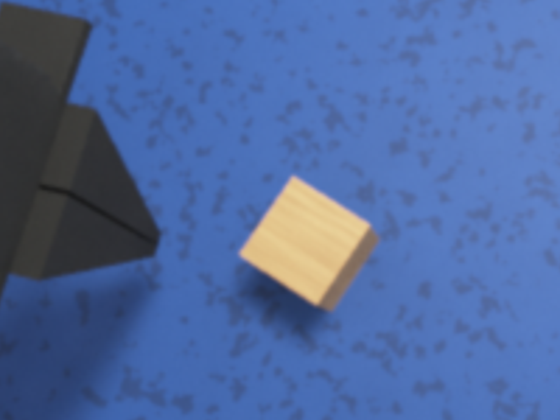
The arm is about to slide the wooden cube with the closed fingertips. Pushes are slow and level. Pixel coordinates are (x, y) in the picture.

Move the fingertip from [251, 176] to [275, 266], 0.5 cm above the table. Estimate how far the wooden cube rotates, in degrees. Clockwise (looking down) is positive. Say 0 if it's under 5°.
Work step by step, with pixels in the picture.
In the picture, it goes mostly down.
The center of mass is at [313, 246]. Projected to the push's height, it's at [318, 251].
The push's line passes left of the center of mass.
Pushing down, left of the center of mass, turns it counterclockwise.
Answer: -26
